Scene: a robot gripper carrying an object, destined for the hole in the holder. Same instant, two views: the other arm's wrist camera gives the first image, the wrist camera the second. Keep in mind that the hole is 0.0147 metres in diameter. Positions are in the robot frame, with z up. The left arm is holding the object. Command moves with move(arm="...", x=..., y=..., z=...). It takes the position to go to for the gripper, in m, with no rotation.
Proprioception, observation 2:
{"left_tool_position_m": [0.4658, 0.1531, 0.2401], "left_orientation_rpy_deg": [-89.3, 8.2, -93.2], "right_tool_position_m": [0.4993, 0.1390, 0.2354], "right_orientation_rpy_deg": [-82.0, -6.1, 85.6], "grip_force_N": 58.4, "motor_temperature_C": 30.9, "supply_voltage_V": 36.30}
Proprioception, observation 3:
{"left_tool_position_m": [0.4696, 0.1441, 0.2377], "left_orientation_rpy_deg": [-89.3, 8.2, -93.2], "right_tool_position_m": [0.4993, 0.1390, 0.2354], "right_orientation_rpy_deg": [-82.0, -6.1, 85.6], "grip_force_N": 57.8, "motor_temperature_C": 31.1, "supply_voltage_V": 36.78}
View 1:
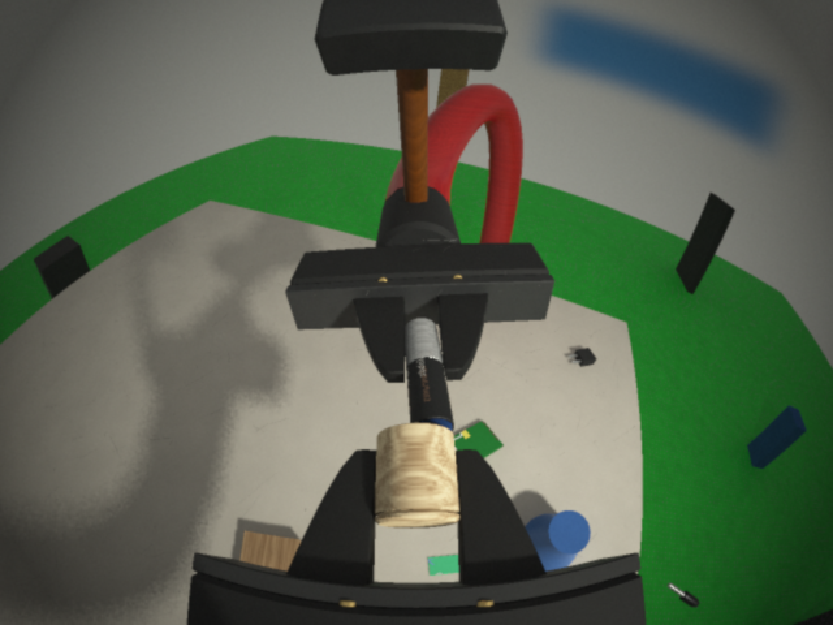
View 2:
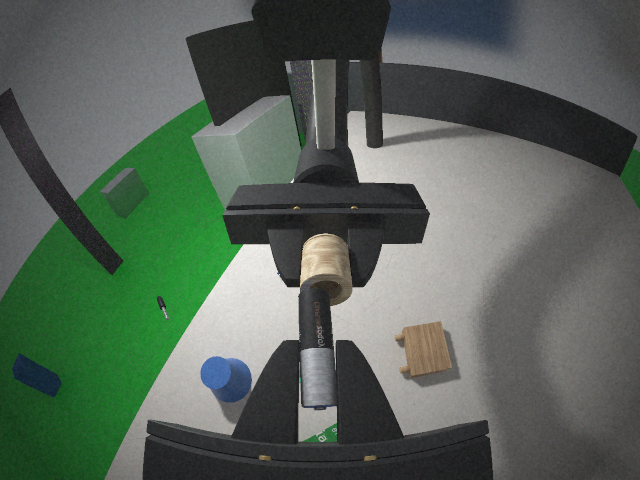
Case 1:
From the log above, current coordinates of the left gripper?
[0.4696, 0.1441, 0.2377]
